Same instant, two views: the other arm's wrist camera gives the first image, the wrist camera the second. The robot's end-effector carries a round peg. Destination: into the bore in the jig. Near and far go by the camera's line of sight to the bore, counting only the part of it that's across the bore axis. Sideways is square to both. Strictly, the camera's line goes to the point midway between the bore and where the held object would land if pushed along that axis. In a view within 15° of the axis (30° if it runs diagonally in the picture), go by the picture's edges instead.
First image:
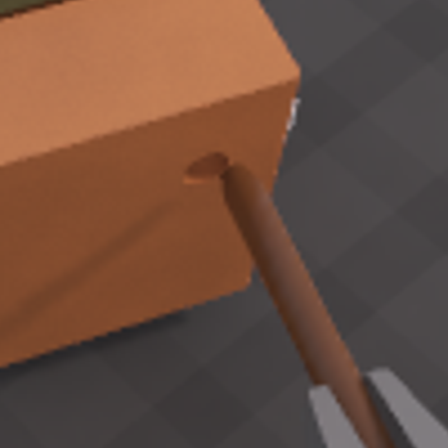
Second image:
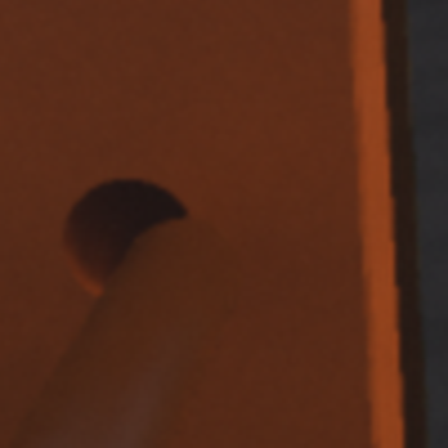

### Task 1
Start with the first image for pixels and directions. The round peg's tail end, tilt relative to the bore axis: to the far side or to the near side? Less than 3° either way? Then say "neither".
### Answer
neither
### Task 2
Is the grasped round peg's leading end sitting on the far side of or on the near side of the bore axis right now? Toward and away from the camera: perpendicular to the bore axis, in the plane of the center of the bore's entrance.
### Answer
far side
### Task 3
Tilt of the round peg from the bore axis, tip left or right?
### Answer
right
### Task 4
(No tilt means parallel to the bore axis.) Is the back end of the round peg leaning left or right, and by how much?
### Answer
Left, 2°
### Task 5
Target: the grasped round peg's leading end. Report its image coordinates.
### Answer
(233, 172)
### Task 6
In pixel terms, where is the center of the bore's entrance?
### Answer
(206, 168)
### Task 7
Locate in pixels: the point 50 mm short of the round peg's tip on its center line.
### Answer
(362, 431)
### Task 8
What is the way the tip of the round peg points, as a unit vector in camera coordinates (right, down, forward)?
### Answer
[-0.32, -0.76, 0.57]
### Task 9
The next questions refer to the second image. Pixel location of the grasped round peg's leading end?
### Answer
(194, 254)
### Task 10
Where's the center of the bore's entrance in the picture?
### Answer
(129, 242)
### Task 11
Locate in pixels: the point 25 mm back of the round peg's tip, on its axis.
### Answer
(110, 411)
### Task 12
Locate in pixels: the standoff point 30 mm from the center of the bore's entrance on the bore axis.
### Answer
(33, 431)
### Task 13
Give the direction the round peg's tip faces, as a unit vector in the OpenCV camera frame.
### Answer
[-0.02, -0.22, 0.98]
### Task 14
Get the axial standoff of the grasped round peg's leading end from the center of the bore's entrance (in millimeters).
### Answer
2 mm
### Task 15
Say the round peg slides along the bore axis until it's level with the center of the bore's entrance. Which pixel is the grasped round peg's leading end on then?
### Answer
(198, 245)
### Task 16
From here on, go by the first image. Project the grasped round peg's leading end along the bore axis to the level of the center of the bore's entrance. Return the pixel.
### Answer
(228, 163)
